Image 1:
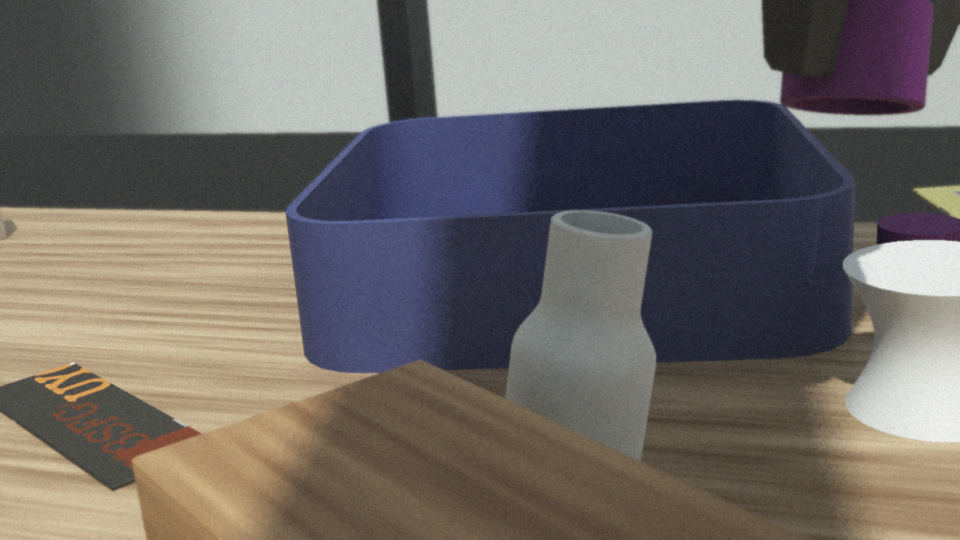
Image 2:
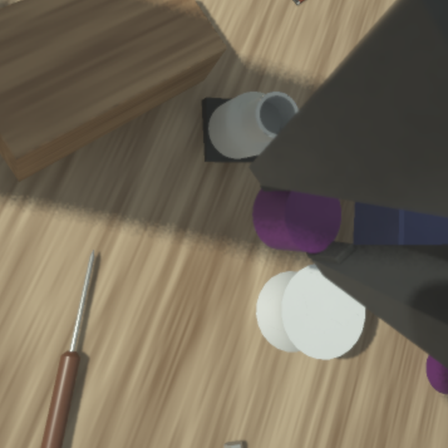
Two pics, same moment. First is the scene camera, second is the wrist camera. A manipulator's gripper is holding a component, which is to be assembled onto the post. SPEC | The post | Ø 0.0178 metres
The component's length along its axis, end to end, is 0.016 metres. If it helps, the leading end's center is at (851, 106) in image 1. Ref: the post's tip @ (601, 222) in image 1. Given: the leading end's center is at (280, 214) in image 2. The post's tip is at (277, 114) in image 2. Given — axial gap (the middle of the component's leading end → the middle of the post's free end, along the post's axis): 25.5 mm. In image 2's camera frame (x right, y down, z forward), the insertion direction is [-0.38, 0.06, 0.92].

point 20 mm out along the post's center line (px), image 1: (617, 109)
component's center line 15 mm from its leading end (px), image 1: (858, 14)
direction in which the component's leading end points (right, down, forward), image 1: [-0.07, 1.00, 0.02]
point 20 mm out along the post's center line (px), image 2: (300, 106)
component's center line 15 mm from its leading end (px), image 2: (311, 214)
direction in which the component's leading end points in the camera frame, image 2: [-0.61, 0.06, 0.79]
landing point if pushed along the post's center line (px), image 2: (253, 212)
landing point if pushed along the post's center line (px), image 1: (821, 255)
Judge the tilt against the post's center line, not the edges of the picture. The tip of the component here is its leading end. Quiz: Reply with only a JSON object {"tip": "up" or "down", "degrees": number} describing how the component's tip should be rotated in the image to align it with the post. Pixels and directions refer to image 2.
{"tip": "down", "degrees": 2.4}
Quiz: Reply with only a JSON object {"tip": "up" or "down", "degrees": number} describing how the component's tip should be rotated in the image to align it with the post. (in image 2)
{"tip": "down", "degrees": 2.4}
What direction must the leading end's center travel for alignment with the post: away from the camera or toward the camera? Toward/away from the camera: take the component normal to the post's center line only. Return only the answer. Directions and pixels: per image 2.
away
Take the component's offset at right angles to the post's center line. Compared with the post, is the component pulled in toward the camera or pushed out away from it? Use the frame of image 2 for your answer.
Pulled in
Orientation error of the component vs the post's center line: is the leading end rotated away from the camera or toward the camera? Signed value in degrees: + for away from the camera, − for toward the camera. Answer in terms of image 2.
-15.3
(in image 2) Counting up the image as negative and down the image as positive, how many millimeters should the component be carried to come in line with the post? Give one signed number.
-33.9 mm
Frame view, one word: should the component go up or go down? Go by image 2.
up
